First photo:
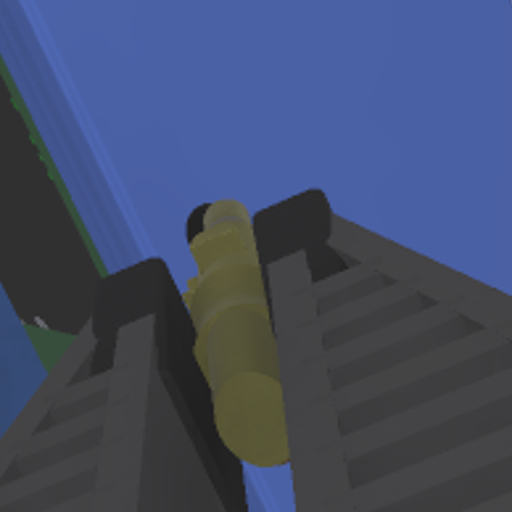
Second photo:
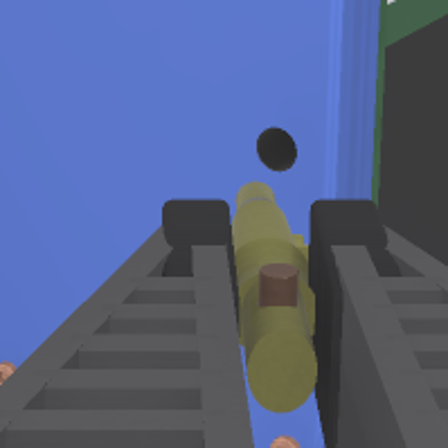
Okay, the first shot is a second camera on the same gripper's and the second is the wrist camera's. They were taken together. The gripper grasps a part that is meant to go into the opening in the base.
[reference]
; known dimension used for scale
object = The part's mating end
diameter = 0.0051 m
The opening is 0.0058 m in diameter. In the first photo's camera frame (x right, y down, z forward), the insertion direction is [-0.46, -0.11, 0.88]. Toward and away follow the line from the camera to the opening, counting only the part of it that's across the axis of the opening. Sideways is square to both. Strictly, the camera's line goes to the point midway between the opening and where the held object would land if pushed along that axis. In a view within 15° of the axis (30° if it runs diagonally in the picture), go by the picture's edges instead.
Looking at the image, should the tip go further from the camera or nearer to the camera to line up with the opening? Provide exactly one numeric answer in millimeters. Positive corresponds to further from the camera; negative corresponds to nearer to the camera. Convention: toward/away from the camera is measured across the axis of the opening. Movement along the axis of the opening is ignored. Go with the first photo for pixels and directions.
3.9

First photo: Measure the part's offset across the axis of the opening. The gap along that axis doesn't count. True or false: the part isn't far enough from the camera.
True
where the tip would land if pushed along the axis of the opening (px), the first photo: (180, 214)
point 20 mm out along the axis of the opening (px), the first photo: (302, 240)
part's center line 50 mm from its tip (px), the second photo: (279, 357)
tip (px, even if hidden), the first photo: (226, 219)
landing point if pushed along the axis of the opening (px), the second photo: (291, 176)
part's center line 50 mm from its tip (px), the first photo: (255, 403)

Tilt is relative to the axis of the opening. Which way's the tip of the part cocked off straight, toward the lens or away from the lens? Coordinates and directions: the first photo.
Away

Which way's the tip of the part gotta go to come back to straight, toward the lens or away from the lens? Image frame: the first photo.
Toward
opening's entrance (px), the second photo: (276, 149)

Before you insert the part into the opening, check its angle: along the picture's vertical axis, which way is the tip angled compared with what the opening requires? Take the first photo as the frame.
Up

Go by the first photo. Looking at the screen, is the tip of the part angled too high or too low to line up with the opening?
Too high
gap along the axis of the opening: 10.3 mm
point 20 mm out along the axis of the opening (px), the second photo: (201, 193)
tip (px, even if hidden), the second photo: (255, 199)
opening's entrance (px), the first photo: (208, 229)
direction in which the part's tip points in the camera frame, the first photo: [0.00, -0.38, 0.93]

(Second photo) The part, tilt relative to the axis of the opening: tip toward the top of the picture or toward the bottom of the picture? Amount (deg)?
up, 17 deg

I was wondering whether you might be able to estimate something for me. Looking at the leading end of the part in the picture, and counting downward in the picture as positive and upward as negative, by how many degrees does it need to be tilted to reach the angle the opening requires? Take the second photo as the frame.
+17°
